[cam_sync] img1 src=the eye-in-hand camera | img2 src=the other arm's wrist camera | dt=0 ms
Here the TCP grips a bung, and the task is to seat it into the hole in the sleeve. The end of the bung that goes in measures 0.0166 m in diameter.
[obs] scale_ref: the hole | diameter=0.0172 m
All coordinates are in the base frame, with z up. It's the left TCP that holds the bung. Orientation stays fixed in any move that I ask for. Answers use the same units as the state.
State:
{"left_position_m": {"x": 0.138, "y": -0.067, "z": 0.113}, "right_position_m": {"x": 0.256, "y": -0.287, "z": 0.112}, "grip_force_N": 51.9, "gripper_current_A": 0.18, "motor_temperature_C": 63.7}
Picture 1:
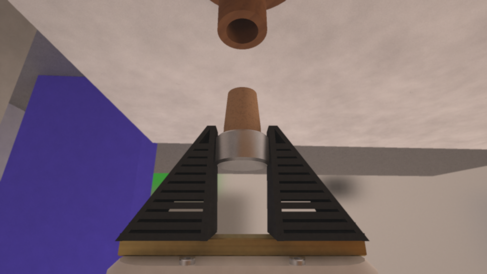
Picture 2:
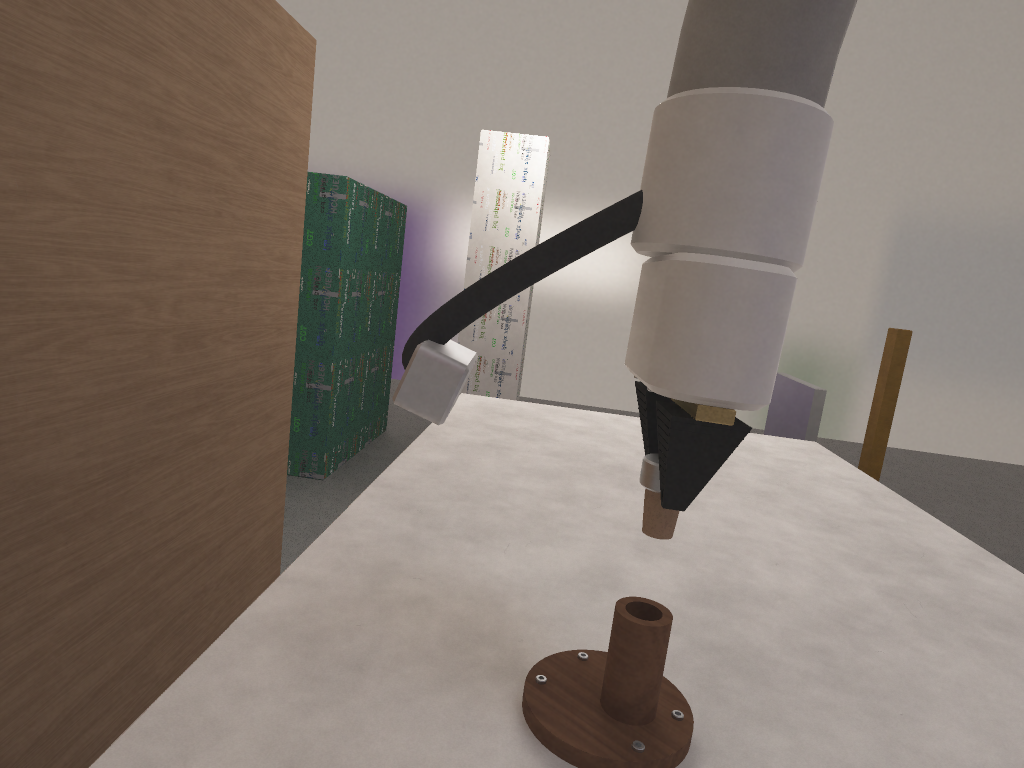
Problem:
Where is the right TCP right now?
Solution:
{"x": 0.256, "y": -0.287, "z": 0.112}
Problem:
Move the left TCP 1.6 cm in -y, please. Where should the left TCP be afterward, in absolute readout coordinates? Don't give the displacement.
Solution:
{"x": 0.138, "y": -0.083, "z": 0.113}
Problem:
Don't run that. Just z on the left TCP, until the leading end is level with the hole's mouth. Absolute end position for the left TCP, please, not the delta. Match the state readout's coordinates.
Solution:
{"x": 0.138, "y": -0.067, "z": 0.075}
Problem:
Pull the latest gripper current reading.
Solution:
0.18 A
